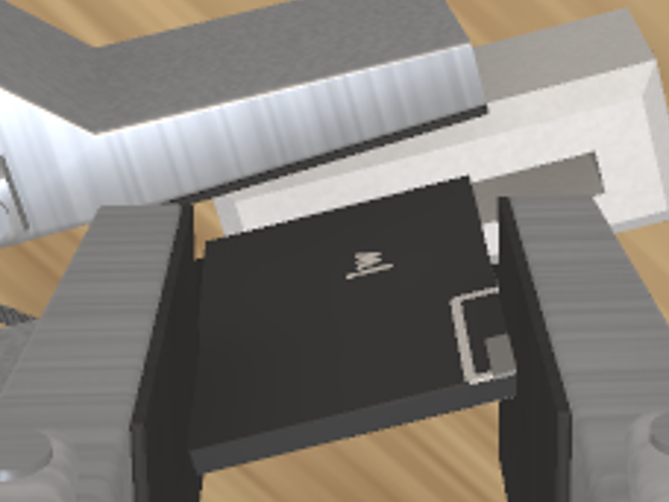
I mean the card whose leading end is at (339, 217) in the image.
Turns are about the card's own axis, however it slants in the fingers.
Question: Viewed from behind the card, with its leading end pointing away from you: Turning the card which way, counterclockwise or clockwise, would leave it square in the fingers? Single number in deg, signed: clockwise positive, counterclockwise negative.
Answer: 13
